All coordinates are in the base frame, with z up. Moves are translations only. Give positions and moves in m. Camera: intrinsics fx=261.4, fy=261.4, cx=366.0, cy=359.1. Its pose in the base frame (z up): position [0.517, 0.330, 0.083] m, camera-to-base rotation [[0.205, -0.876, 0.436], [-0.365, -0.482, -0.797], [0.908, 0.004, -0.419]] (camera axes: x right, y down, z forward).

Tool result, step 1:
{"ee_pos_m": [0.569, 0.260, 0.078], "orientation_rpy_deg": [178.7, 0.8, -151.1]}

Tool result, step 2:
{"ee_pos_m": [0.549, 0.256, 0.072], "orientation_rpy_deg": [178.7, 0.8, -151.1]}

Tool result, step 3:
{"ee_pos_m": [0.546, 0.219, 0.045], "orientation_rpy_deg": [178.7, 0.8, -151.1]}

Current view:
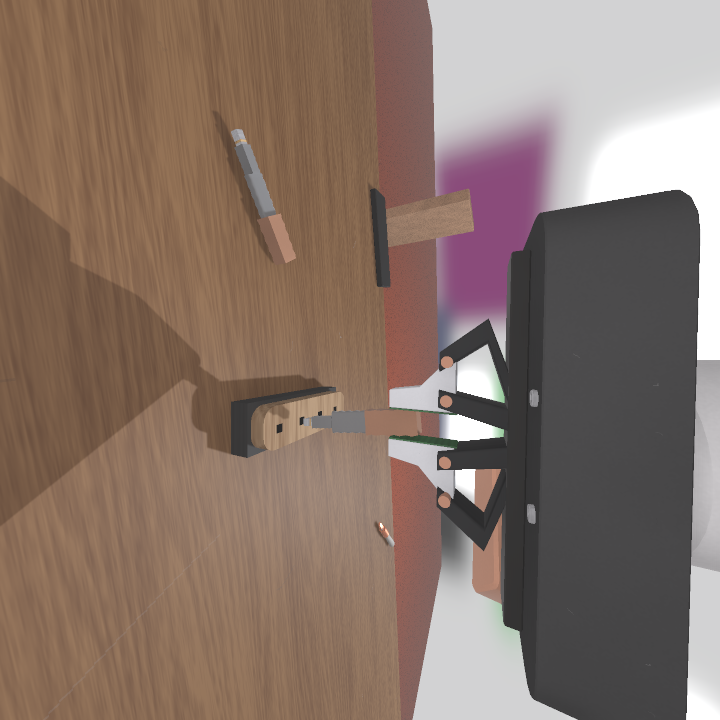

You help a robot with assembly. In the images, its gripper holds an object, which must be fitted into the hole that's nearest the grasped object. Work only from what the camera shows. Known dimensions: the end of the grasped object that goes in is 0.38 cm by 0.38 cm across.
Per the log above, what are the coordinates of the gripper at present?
[0.546, 0.219, 0.045]

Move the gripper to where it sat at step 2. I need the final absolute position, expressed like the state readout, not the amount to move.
[0.549, 0.256, 0.072]

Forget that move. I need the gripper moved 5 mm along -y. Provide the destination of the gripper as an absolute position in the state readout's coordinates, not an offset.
[0.546, 0.214, 0.045]
